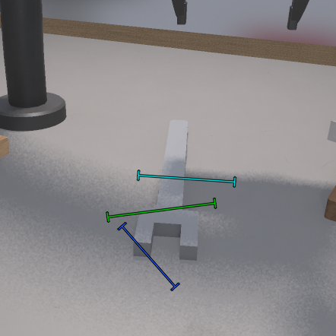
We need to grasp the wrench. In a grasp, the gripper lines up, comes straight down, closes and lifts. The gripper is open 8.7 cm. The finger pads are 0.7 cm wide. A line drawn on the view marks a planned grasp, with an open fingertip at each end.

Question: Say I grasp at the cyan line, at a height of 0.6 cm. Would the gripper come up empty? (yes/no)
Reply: no
